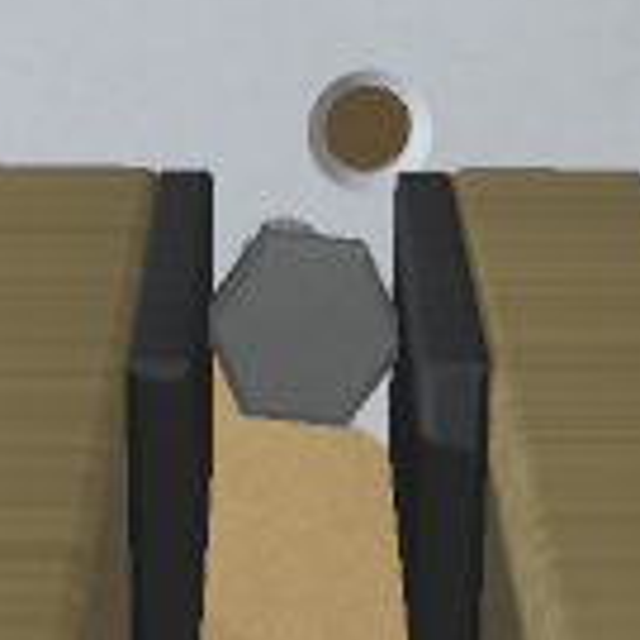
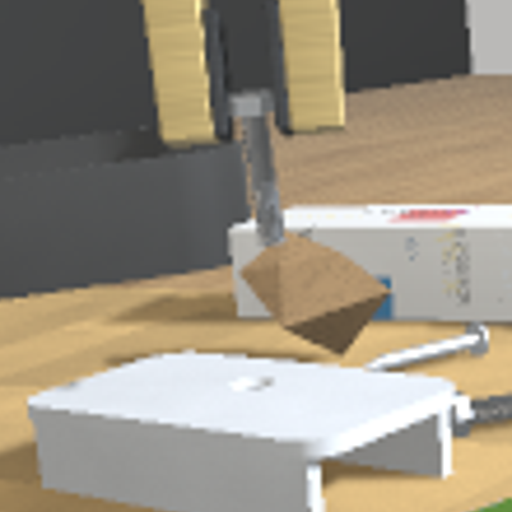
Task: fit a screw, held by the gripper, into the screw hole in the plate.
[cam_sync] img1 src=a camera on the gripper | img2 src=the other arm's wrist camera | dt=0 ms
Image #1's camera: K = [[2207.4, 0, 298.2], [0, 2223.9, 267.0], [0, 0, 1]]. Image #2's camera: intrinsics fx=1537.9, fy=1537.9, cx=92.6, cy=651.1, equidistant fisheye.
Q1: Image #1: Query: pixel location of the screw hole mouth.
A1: [369, 132]

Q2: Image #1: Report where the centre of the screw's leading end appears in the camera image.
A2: [283, 262]

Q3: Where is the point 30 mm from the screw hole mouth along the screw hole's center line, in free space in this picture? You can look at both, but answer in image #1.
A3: [392, 217]

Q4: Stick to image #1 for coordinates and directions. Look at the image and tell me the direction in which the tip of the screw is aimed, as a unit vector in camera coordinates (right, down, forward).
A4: [-0.04, -0.12, 0.99]

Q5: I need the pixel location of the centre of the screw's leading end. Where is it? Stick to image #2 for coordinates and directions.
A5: [272, 242]

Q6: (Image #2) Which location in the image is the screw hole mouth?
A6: [253, 383]

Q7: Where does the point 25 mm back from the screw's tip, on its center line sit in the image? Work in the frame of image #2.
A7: [251, 102]

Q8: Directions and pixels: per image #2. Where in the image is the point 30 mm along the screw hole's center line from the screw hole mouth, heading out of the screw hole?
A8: [235, 215]

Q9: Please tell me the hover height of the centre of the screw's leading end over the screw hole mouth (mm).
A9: 24.3 mm

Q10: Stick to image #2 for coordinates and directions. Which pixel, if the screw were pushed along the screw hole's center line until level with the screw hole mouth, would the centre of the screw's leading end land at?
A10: [285, 376]

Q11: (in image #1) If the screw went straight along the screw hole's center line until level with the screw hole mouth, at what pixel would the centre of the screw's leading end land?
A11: [283, 185]

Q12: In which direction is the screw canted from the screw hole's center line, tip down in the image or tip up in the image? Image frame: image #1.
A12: down

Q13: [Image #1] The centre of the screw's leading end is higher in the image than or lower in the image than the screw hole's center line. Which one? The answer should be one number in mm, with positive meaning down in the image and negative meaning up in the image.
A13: 3.5

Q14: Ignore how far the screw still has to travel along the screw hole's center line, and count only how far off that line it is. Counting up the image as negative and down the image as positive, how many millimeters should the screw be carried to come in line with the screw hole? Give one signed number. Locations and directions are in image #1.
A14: -3.5 mm

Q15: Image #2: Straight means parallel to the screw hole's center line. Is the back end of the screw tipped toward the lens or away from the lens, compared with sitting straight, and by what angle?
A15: Toward the lens, 5°
